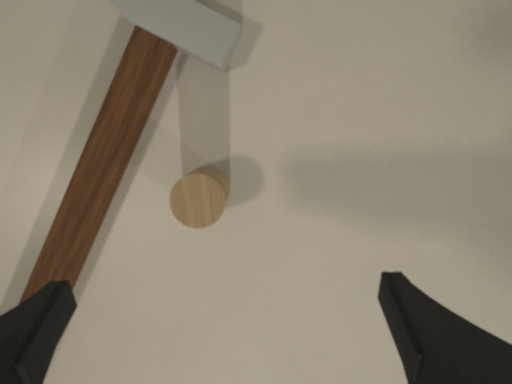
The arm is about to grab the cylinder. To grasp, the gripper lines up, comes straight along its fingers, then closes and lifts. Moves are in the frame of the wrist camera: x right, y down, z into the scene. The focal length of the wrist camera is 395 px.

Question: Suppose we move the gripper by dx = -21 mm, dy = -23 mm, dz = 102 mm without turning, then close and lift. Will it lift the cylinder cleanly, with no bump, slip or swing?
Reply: Yes.

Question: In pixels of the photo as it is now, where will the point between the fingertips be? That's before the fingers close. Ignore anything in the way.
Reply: [200, 200]

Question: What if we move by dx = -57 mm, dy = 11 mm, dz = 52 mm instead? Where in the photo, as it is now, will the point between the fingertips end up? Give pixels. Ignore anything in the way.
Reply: [98, 284]

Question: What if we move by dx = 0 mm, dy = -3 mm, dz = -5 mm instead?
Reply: [224, 283]

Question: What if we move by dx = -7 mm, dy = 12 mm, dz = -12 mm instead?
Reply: [196, 349]

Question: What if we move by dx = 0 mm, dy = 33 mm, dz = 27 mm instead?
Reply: [231, 362]

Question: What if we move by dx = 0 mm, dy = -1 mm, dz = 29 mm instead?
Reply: [232, 264]
